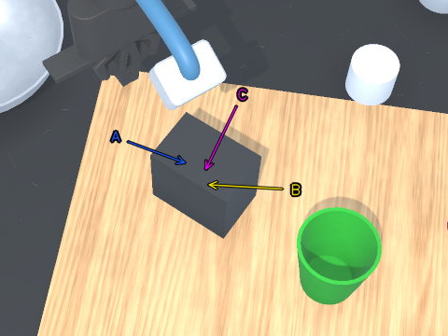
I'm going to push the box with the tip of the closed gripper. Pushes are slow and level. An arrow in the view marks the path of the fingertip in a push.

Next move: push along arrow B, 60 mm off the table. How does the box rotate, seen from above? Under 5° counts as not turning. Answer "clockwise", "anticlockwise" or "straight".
clockwise
